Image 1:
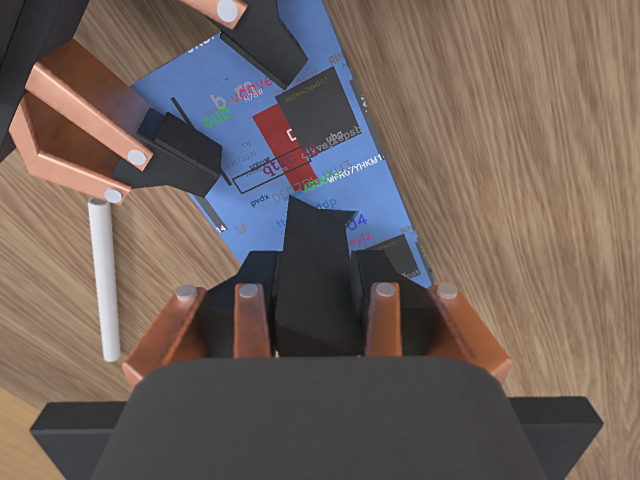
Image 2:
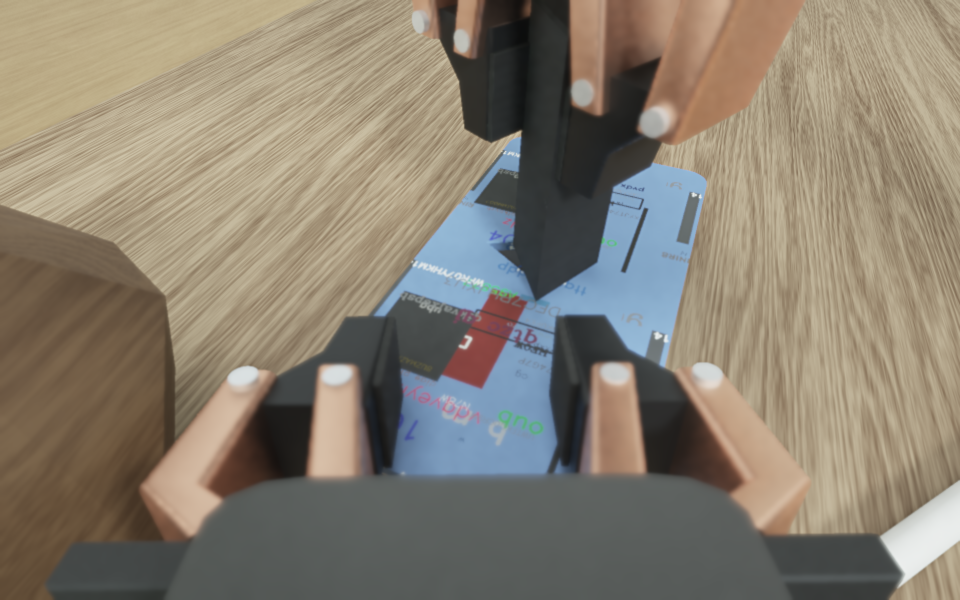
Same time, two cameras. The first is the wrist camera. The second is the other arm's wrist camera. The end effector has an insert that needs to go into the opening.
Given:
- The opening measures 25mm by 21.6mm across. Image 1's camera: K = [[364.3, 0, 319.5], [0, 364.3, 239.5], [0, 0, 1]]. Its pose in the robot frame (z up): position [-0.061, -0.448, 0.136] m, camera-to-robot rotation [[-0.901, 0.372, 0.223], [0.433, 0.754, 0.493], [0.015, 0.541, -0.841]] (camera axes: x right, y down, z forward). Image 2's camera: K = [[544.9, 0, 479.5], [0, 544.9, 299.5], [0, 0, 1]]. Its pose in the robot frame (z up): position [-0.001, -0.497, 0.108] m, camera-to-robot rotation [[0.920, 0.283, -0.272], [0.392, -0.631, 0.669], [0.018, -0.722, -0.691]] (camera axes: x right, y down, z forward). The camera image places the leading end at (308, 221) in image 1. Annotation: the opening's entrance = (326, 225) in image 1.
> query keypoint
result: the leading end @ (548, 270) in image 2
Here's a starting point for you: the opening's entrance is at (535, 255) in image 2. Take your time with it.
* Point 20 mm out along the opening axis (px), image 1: (328, 254)
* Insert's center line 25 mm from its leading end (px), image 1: (308, 258)
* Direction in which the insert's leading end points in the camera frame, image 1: [-0.02, -0.55, 0.84]
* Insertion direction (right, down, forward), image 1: [-0.01, -0.54, 0.84]
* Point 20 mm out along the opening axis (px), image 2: (541, 195)
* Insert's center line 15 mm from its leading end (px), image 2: (554, 225)
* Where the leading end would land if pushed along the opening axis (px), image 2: (548, 270)
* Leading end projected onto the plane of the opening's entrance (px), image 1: (308, 221)
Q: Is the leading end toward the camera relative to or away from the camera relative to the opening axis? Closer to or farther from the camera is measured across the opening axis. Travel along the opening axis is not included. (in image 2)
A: Toward
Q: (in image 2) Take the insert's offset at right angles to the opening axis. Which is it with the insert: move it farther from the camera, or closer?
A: Move it farther from the camera, 6.2 mm.
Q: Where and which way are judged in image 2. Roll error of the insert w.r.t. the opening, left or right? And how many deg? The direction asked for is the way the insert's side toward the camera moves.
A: 26° left
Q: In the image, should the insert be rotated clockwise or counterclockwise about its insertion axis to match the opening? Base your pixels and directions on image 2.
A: counterclockwise
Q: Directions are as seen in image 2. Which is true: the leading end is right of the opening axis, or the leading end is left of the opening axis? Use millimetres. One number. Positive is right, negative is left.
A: +4.2
